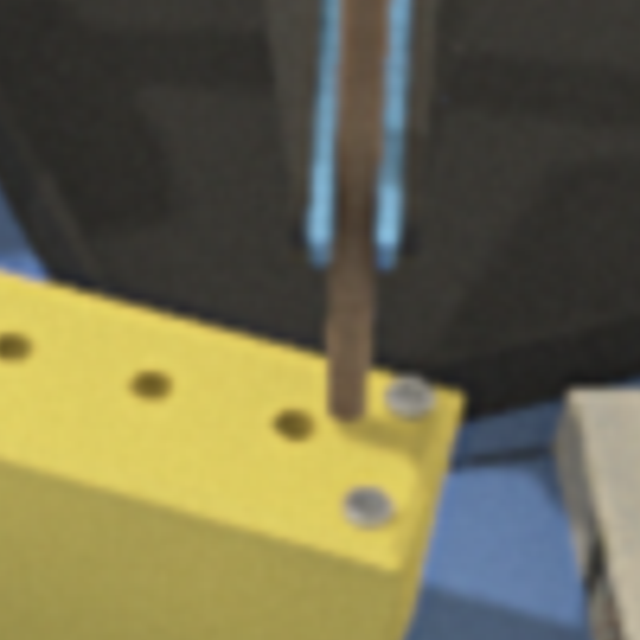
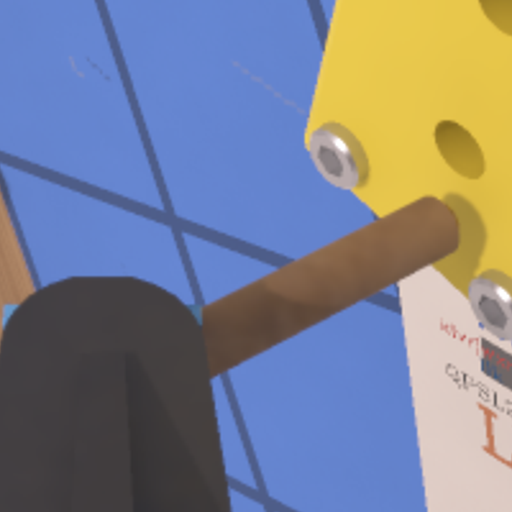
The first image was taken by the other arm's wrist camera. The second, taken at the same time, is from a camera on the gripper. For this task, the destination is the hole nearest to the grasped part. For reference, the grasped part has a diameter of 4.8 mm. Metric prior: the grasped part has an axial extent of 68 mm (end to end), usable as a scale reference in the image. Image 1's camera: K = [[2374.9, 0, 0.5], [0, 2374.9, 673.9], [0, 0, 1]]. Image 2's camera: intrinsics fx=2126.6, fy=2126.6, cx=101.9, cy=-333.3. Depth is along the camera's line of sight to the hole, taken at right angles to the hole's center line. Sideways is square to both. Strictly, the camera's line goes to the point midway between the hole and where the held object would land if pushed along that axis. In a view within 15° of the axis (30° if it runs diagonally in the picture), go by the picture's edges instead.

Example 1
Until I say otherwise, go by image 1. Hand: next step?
Swing the grasped part's tail end 4.8° to the right and 7.1° further from the camera, pivoting on its leading end. Shift the grasped part 5 mm to the left and 1 mm nearer to the camera. Then slide it straight in.
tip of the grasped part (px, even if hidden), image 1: (346, 411)
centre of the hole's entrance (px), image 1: (295, 424)
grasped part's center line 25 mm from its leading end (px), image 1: (353, 259)
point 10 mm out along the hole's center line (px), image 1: (305, 360)
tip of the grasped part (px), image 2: (446, 220)
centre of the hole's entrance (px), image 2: (459, 149)
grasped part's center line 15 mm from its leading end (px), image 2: (297, 296)
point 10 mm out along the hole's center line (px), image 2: (371, 215)
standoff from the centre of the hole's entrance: 2 mm
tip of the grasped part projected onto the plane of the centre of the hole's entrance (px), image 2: (465, 205)
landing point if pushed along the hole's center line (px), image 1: (343, 425)
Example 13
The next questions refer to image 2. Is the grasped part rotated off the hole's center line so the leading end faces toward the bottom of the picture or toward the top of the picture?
down
